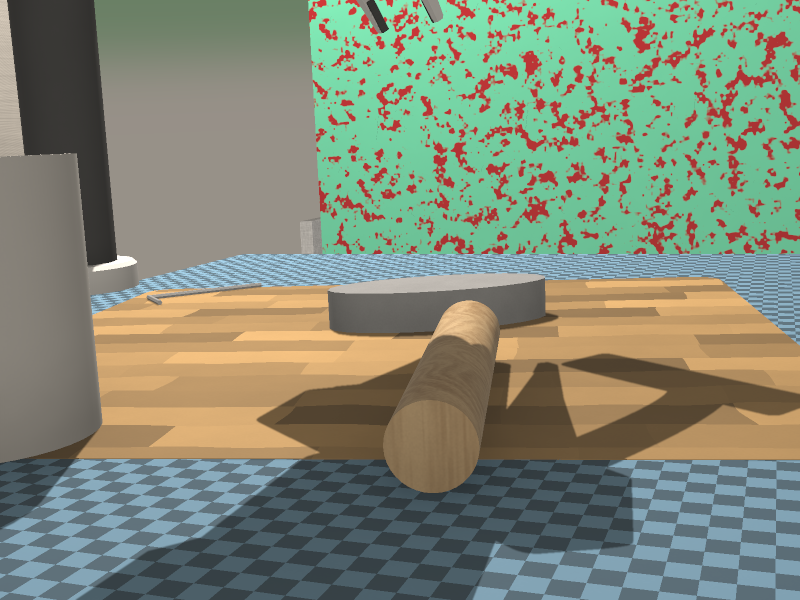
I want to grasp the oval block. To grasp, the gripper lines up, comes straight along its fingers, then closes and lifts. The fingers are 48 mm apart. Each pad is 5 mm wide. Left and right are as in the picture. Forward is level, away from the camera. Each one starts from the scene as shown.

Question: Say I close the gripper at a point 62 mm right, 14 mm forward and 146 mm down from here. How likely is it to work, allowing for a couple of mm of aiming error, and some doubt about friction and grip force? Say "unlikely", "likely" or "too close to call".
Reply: unlikely

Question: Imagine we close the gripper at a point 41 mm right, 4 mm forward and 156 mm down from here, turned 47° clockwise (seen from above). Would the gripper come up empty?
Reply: Yes.

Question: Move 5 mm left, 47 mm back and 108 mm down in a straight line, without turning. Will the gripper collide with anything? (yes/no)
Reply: no

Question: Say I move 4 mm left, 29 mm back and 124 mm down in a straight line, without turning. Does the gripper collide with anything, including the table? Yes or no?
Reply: No
